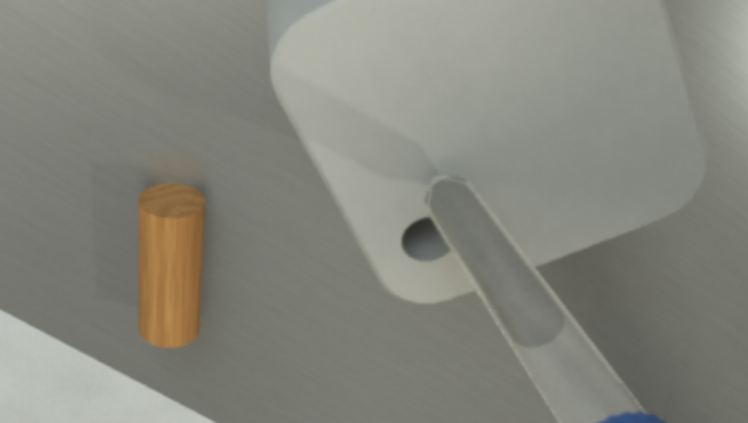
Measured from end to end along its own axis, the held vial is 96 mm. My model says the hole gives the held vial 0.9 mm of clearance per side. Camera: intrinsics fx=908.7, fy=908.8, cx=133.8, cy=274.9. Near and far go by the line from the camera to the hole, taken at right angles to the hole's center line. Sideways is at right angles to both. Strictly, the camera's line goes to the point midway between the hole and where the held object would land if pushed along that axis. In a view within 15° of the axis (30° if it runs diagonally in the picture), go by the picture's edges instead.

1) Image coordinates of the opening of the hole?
(428, 239)

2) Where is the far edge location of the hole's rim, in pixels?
(435, 259)

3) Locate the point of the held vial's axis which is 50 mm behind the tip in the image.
(529, 314)

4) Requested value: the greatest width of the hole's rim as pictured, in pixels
56 px

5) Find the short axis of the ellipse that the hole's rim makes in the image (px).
44 px

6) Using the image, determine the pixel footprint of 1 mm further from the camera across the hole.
3.9

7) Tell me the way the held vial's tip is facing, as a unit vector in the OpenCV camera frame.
[0.00, -0.50, 0.86]

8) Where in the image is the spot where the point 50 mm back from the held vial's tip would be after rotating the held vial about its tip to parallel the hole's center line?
(493, 337)

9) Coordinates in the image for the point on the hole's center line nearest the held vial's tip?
(428, 240)

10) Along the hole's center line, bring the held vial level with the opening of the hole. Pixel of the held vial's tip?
(436, 180)

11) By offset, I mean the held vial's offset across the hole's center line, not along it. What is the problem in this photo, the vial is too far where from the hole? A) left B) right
B

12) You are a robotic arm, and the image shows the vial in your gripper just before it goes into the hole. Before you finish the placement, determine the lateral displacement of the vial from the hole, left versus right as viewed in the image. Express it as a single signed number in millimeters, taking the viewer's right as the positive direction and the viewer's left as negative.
+5.2 mm

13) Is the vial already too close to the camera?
Yes

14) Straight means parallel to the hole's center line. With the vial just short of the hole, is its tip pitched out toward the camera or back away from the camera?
Back away from the camera

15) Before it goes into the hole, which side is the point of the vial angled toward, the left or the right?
It's angled toward the left.

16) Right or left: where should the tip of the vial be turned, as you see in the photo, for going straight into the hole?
right
